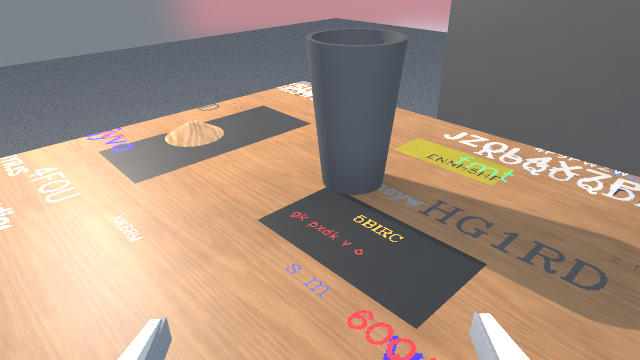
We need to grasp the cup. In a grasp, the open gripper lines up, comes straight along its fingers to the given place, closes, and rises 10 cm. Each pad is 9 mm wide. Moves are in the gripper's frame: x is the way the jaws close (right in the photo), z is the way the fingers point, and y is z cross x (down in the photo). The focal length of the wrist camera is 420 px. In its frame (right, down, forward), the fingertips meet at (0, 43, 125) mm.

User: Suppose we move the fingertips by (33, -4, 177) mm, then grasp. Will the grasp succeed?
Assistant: Yes
